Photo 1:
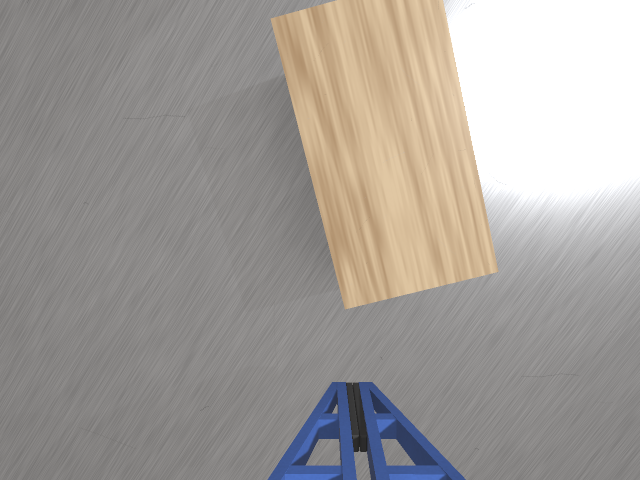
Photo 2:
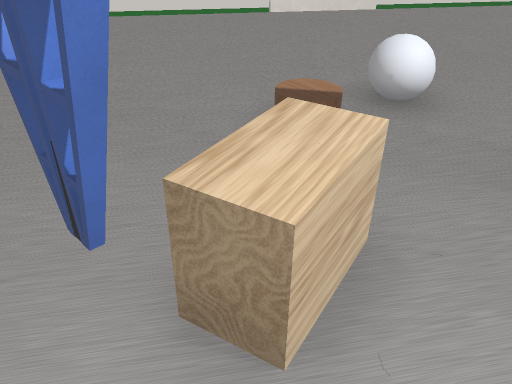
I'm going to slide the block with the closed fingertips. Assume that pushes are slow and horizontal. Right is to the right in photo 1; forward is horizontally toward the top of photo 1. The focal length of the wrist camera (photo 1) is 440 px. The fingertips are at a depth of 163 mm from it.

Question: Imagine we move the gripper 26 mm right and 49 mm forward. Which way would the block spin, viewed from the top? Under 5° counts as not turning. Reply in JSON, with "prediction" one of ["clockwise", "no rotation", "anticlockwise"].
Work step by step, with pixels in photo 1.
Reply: The push goes from [352, 388] to [426, 259].
In photo 1, it goes mostly up.
The center of mass is at [375, 155]. Projected to the push's height, it's at [385, 151].
The push's line passes right of the center of mass.
Pushing up, right of the center of mass, turns it counterclockwise.
Answer: {"prediction": "anticlockwise"}
